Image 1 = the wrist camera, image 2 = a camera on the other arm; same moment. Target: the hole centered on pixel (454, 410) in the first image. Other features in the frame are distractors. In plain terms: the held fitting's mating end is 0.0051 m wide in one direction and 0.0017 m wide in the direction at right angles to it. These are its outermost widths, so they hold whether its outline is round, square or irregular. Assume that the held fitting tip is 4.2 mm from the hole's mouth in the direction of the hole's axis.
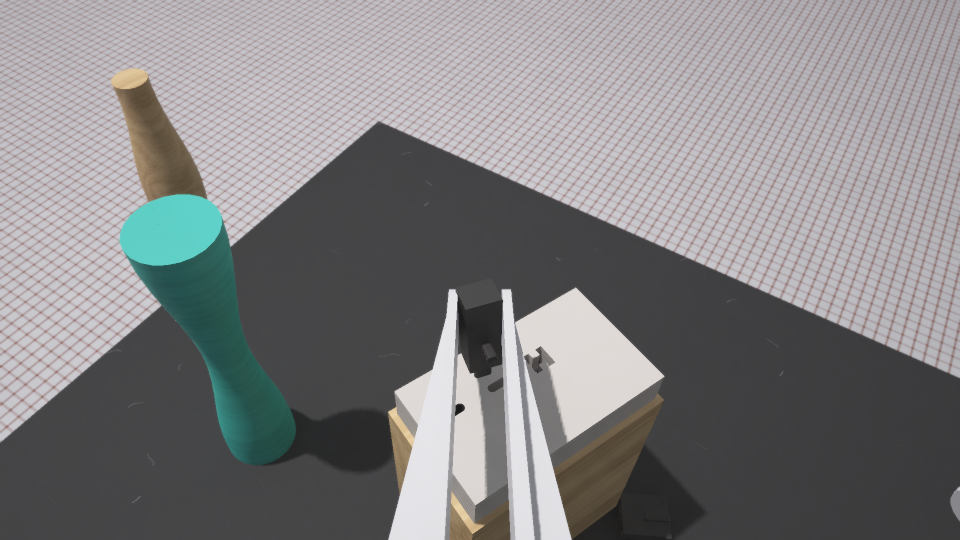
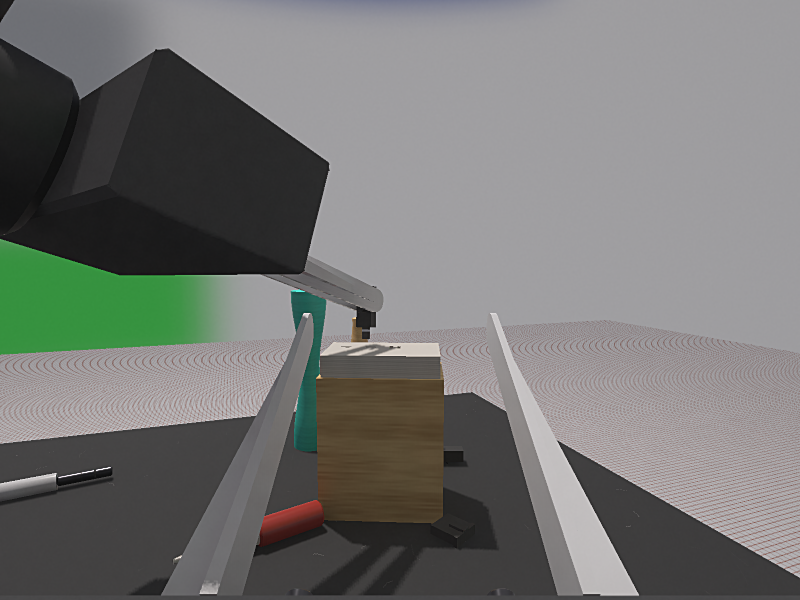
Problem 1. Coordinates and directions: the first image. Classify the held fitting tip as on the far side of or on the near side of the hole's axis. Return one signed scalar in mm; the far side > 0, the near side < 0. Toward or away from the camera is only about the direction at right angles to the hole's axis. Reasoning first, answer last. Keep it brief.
The first image: leading end at (482, 374), hole at (454, 410)
The second image: leading end at (365, 339), hole at (346, 346)
Let g be the gap along the axis, d the offset away from the first image's camera, and s the offset to the right in the first image
s ≈ 7.3 mm
In the first image it looks 9.9 mm out along the axis: 0.48 g + 0.88 d - 0.03 s = 9.9
In the second image it looks 4.4 mm out along the axis: 0.98 g + 0.13 d - 0.14 s = 4.4
Solving: g = 4.3 mm, d = 9.1 mm
Answer: 9.1
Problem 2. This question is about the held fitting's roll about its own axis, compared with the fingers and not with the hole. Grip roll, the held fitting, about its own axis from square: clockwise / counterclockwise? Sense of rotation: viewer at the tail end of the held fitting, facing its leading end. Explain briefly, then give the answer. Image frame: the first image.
Across its leading end, its midline runs from (474, 376) to (491, 371)
Square in the fingers, that would run from (473, 374) to (491, 374)
So it's rolled about 19° counterclockwise
Answer: counterclockwise
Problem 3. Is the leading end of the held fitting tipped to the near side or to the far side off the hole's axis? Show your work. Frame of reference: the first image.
Leading end at (482, 374)
30 mm back along its center line: (479, 298)
If it were straight, that would be at (486, 308)
The difference has a component of 10.1 px to the far side
At about 3.25 px/mm, that's 10.1 / 3.25 = 3.1 mm
Its tail end leans asin(3.1 / 30) = 6° that way, so its leading end points to the near side
Answer: near side
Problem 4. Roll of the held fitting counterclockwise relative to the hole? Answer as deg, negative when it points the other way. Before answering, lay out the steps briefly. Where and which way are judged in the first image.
Across its leading end, its midline runs from (474, 376) to (491, 371)
Matched to the hole, that would run from (475, 378) to (490, 369)
So it's rolled about 16° clockwise
Answer: -16
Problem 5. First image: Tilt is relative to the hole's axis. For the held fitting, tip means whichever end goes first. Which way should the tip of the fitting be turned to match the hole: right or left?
Left
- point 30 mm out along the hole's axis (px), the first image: (455, 349)
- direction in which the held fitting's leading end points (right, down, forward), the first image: [0.03, 0.72, 0.69]
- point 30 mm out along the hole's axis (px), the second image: (345, 296)
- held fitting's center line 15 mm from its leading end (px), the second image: (366, 314)
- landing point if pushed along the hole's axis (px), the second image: (365, 346)
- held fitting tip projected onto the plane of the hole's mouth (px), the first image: (482, 382)
